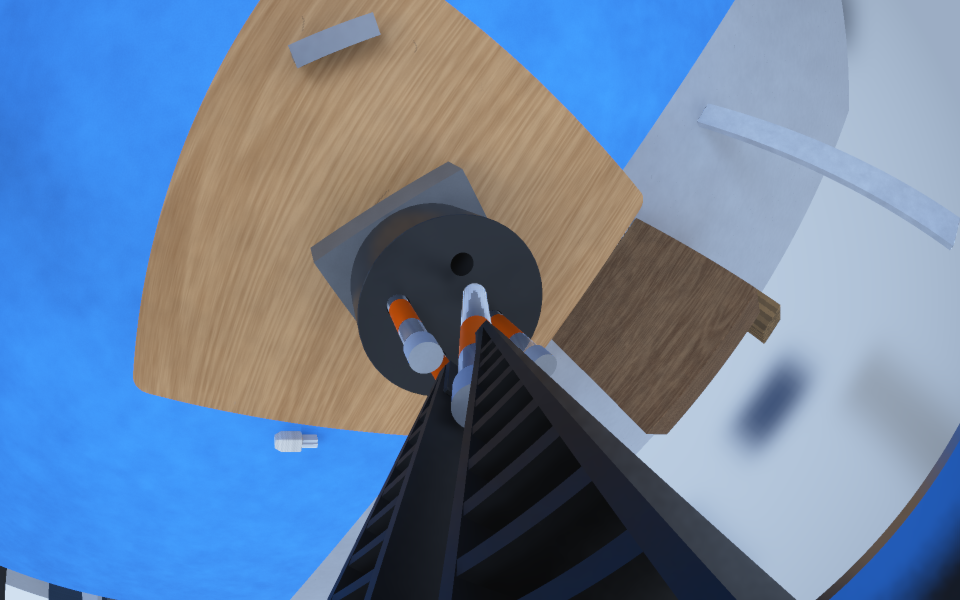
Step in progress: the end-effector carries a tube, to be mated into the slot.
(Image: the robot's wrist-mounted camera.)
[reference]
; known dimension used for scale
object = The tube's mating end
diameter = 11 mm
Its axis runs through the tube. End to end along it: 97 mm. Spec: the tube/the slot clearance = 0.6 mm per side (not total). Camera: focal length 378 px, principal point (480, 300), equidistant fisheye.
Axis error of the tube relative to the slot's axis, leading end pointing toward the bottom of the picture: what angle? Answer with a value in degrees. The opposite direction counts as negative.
5
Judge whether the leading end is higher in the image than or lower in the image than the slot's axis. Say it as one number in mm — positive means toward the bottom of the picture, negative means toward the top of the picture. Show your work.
Leading end at (474, 294), slot at (462, 264)
Gap along the axis ≈ 18.1 mm
Pushed straight in, it lands at (461, 282)
Its miss has a component of 18.4 px toward the bottom of the picture
Scale that way ≈ 1.9 px/mm
Offset = 18.4 / 1.9 = 9.7 mm
So: 9.7
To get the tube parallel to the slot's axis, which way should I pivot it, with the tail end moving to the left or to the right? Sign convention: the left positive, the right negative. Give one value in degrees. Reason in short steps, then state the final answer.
Leading end at (474, 294)
30 mm back along its center line: (475, 314)
If it were straight, that would be at (502, 318)
The difference has a component of 24.9 px to the left
At about 2.37 px/mm, that's 24.9 / 2.37 = 10.5 mm
Its tail end leans asin(10.5 / 30) = 20° that way, so its leading end points to the right
So: -20
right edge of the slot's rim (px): (473, 263)
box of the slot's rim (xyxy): [450, 252, 473, 275]
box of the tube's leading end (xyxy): [464, 284, 485, 304]
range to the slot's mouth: 18.9 cm
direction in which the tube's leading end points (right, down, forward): [-0.03, -0.27, 0.96]
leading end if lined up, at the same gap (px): (475, 274)
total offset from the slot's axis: 9.7 mm
